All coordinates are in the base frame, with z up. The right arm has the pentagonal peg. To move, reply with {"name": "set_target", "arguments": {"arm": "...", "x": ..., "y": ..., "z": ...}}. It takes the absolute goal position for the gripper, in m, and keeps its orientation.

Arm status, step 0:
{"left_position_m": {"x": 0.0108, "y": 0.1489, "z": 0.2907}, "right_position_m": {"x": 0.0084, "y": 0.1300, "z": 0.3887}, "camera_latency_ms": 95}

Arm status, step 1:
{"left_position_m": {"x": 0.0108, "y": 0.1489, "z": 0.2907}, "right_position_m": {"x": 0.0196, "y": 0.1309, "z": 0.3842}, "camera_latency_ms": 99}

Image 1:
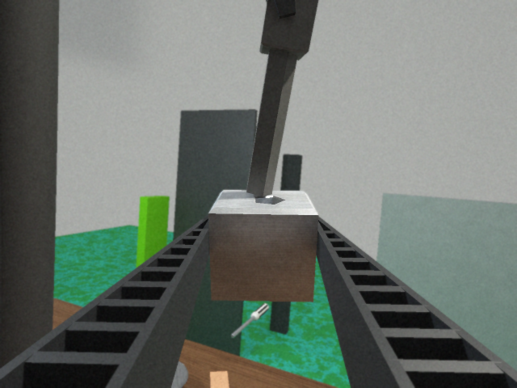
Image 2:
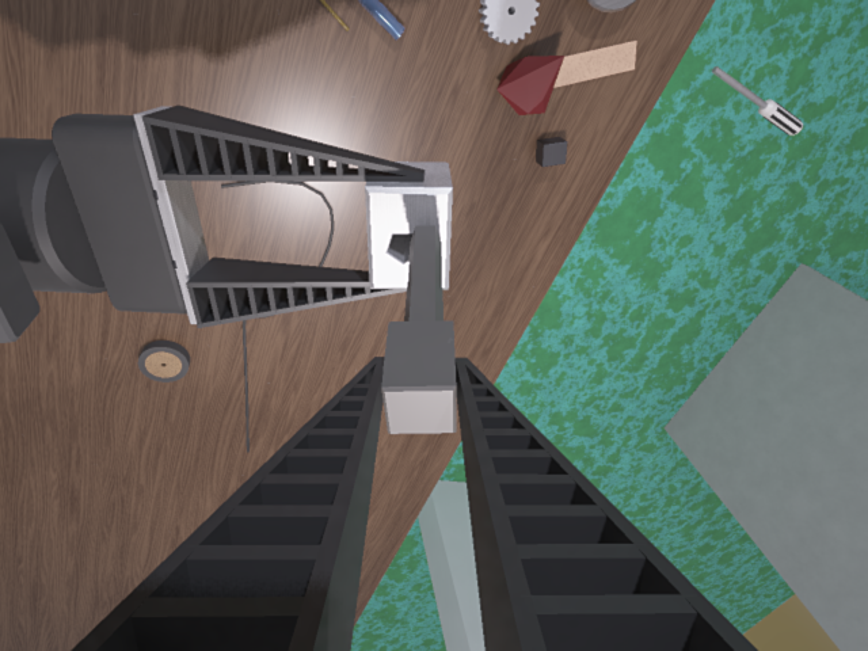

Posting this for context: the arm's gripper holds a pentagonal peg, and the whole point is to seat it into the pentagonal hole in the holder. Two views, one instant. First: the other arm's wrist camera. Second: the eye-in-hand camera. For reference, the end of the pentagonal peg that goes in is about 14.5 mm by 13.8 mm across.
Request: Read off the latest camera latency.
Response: 99 ms

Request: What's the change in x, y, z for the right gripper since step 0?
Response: {"x": 0.0112, "y": 0.0009, "z": -0.0045}

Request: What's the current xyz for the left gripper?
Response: {"x": 0.0108, "y": 0.1489, "z": 0.2907}

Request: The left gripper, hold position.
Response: {"name": "set_target", "arguments": {"arm": "left", "x": 0.0108, "y": 0.1489, "z": 0.2907}}
